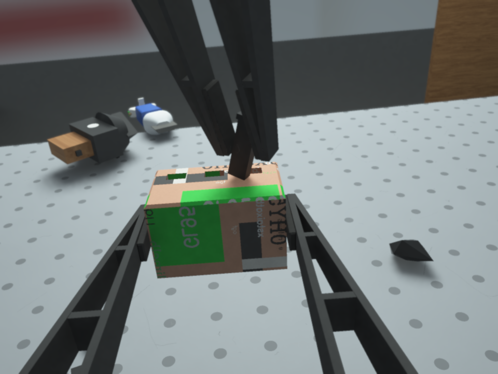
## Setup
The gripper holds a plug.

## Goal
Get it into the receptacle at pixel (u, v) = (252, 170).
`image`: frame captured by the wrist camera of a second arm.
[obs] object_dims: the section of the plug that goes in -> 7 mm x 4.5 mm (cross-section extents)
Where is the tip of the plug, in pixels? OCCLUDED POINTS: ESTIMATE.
(238, 175)
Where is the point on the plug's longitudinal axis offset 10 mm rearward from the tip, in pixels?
(243, 151)
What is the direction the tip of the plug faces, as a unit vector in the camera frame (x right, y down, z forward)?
[-0.19, 0.84, 0.50]
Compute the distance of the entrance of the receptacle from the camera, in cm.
16.3 cm
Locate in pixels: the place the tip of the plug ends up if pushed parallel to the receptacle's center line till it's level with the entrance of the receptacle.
(238, 177)
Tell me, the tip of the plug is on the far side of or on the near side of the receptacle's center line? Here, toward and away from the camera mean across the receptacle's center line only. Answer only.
near side
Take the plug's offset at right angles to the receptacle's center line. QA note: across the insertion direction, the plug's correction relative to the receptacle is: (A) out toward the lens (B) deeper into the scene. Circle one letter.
B
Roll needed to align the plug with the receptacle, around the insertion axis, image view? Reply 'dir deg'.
ccw 29
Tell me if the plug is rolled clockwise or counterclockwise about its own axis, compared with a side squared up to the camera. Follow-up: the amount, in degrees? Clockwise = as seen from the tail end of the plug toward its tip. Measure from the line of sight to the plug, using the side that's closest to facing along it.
22 degrees clockwise
